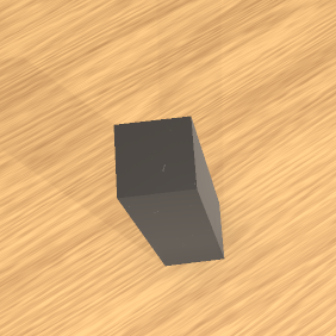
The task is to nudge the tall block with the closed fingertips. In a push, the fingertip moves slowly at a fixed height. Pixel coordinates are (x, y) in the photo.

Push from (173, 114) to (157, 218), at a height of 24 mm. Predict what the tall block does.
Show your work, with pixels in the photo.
In the photo, it goes mostly down.
The center of mass is at (176, 200). Projected to the push's height, it's at (187, 222).
The push's line passes left of the center of mass.
Pushing down, left of the center of mass, turns it counterclockwise.
Answer: It slides, and turns counterclockwise by about 35° (seen from above).
